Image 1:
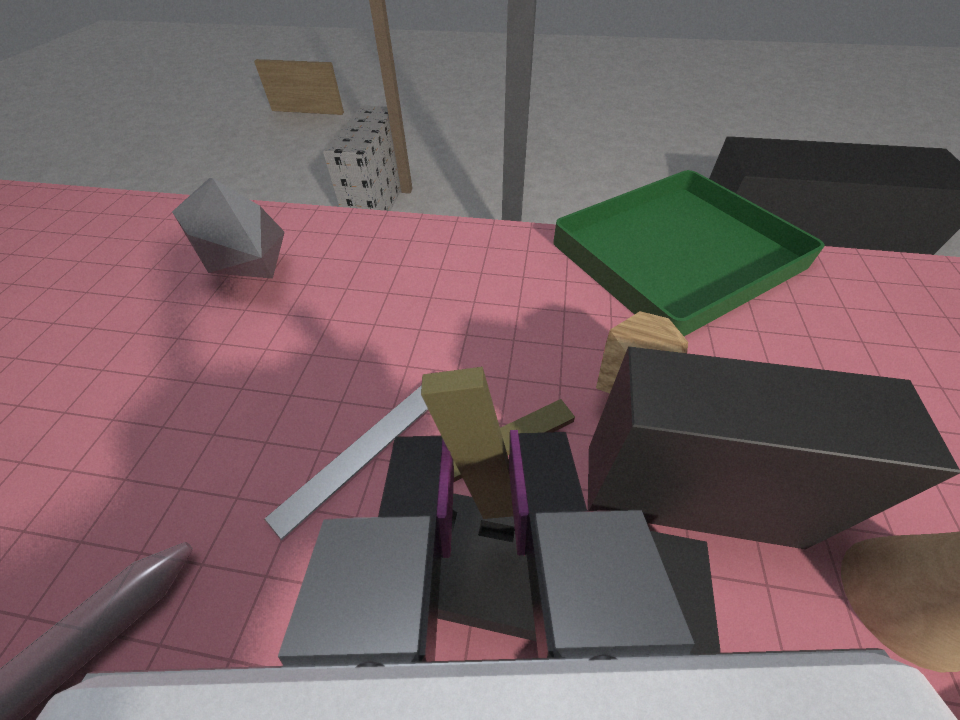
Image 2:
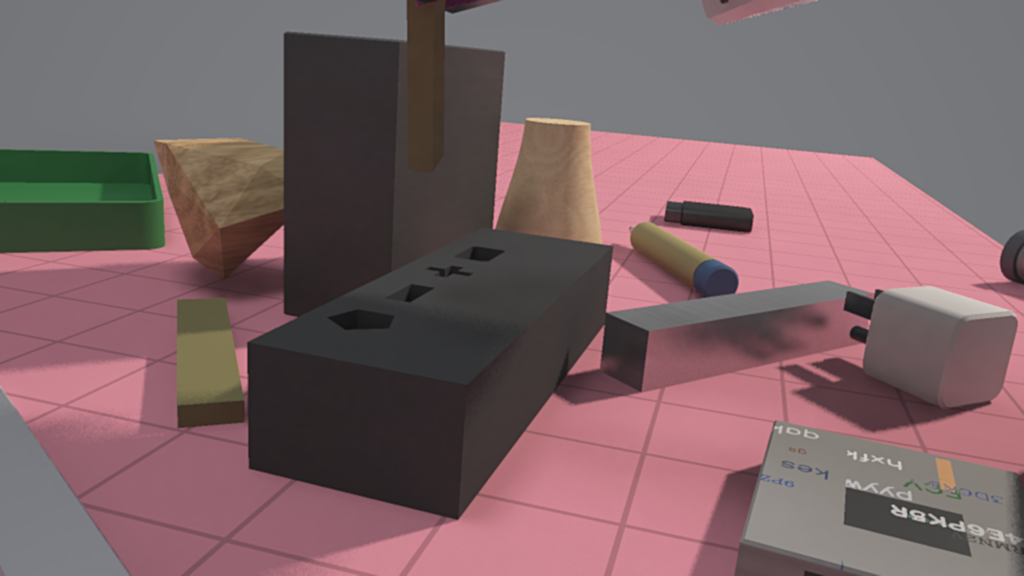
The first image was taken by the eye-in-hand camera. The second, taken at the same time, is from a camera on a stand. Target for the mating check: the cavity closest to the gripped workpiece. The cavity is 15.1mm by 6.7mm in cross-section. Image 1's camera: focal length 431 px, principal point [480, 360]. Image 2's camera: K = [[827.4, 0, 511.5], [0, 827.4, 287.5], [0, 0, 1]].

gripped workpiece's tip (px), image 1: [502, 509]
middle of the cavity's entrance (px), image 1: [496, 531]
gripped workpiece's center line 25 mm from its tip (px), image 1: [491, 482]
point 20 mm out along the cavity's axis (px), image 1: [497, 514]
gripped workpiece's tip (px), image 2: [426, 162]
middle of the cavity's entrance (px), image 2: [410, 292]
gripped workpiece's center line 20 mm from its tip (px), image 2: [426, 76]
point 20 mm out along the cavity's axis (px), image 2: [414, 212]
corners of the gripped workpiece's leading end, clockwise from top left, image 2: [420, 154], [443, 155], [432, 172], [408, 170]
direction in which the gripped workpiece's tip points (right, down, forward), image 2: [-0.04, 0.91, 0.42]
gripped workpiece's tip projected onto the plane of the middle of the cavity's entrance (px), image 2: [420, 292]
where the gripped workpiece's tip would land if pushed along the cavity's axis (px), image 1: [500, 536]
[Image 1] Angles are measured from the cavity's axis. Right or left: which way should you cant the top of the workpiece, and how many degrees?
Right, 9 degrees
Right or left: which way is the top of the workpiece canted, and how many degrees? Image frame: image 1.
Left, 9 degrees
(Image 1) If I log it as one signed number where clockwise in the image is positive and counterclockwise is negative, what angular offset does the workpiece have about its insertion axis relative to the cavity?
-13°
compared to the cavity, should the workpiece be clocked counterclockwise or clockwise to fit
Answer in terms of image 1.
clockwise
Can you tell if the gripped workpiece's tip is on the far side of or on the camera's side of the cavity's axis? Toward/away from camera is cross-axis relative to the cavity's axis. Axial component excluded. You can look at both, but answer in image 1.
camera's side
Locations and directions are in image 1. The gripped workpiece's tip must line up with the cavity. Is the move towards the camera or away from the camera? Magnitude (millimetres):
2.0 mm away
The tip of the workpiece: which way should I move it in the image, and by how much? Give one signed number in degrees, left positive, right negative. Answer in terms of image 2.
3°
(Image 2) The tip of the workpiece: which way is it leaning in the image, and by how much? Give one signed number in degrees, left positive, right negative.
-3°
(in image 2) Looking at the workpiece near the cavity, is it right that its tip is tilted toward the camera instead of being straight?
No
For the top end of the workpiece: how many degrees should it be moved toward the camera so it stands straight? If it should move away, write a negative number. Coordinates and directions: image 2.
-9°
